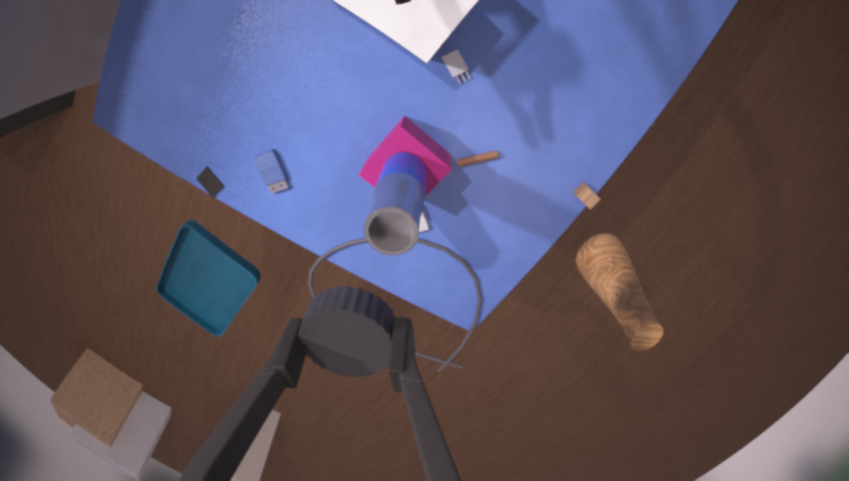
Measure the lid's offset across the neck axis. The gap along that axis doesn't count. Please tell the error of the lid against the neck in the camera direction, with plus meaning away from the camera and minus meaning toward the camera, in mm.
-3.6 mm

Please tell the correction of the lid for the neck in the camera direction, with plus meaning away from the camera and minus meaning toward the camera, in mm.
+3.6 mm

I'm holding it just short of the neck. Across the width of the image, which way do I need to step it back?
To the right.
